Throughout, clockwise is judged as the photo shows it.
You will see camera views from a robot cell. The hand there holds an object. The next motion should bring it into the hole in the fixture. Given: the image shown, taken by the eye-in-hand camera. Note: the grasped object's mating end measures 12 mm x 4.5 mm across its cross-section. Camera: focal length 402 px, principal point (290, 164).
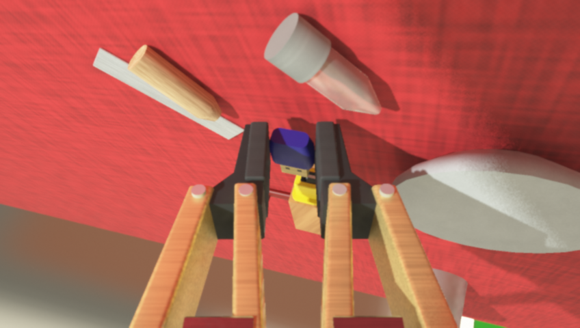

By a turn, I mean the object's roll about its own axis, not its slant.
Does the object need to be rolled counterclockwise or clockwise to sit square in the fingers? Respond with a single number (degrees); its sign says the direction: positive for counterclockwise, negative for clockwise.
15.4
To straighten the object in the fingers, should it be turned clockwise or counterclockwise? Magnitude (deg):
counterclockwise, 15.4°
